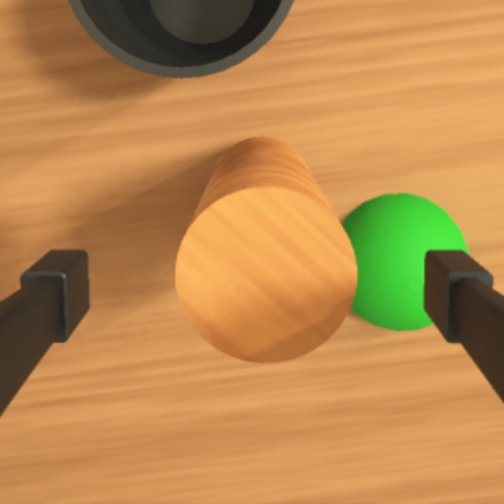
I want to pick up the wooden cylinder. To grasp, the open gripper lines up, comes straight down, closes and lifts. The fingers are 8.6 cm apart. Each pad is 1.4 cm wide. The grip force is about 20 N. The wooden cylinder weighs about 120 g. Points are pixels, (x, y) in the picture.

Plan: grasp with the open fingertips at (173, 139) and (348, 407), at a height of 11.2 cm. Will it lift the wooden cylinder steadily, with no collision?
Yes.
